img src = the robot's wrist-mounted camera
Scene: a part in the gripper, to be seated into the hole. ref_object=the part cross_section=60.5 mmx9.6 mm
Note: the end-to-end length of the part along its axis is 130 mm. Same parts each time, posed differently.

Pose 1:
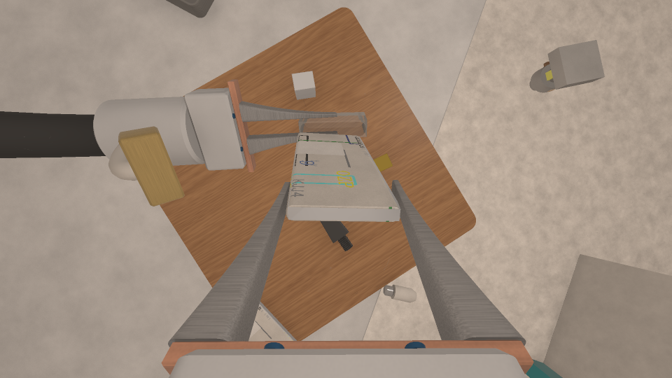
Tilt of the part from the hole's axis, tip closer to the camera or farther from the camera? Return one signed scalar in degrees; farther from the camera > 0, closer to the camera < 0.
+3
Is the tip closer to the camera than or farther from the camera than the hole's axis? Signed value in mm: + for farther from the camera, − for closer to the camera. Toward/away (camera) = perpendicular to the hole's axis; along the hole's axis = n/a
+6
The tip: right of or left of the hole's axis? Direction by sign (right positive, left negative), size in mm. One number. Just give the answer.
-3
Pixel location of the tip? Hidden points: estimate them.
(328, 138)

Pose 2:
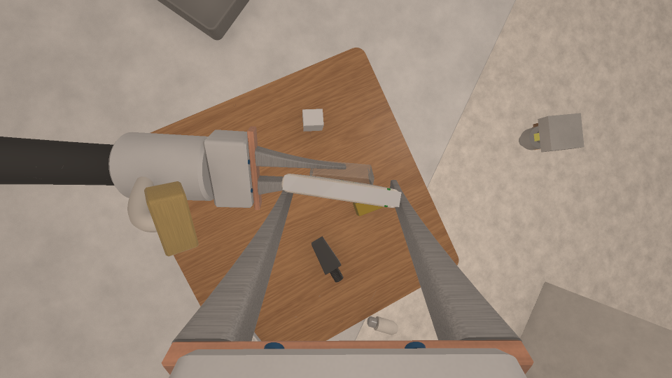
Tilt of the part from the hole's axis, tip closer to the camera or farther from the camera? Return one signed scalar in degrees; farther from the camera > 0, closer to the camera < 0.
+29
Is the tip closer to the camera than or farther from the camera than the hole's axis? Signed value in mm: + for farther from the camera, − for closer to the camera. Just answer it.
-3
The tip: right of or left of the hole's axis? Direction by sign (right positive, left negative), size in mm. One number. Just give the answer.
0
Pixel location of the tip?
(341, 184)

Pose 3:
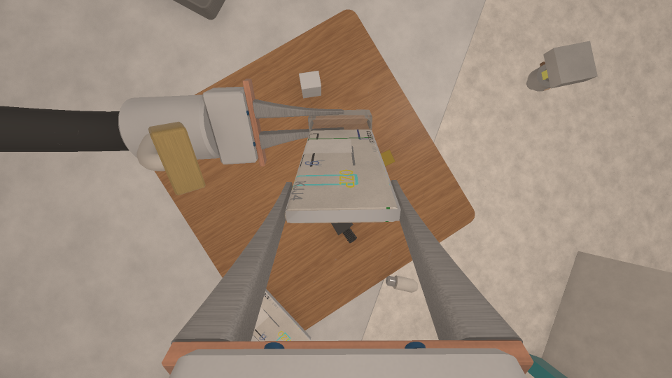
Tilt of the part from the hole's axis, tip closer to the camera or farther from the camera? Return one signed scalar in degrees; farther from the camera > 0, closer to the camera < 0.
0
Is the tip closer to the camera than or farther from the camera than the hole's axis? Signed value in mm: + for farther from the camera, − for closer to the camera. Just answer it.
0
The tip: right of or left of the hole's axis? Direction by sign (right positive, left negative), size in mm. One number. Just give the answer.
0
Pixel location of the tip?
(340, 134)
